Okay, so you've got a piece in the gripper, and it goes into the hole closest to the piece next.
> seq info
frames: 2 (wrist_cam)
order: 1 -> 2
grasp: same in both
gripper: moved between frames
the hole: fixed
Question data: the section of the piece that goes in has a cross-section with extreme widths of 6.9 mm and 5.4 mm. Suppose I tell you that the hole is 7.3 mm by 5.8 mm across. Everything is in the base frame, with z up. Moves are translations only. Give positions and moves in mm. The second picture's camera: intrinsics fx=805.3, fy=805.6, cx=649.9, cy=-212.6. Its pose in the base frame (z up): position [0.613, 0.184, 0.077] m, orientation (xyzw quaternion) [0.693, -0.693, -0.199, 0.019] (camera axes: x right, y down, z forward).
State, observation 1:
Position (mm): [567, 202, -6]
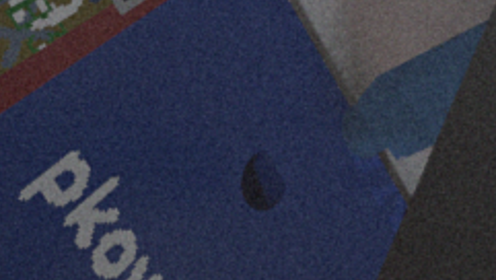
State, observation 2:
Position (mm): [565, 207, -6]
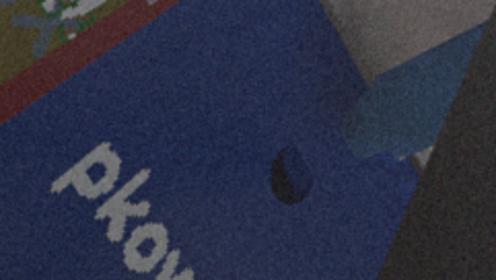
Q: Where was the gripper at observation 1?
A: [567, 202, -6]
